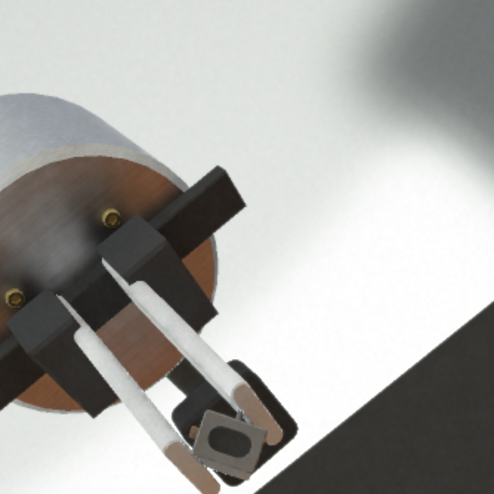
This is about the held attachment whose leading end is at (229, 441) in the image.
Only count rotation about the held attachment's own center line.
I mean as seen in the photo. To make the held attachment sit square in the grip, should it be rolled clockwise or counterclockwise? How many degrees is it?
Clockwise, 30°
